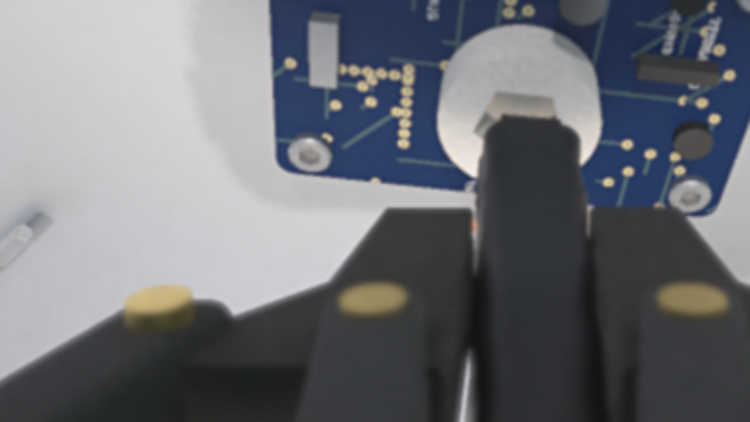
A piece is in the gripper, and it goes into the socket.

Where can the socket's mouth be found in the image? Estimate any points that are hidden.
(519,125)
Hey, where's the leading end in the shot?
(526,148)
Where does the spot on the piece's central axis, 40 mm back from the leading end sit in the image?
(532,409)
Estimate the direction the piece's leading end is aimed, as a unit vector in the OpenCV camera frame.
[0.02, -0.55, 0.83]
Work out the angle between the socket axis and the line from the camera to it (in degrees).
37 degrees
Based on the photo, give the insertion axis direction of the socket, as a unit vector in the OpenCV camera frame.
[0.02, -0.63, 0.78]
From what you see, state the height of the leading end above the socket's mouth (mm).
10 mm
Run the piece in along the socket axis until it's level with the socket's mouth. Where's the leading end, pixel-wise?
(526,99)
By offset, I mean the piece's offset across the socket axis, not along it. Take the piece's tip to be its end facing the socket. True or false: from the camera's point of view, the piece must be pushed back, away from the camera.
True
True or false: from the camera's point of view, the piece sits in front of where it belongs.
True
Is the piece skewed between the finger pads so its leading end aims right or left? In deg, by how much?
Left, 1 degree
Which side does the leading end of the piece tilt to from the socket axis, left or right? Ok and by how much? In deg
Left, 1 degree
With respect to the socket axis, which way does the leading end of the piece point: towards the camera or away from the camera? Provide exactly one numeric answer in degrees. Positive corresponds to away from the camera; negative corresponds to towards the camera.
5
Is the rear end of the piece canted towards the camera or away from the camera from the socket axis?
Towards
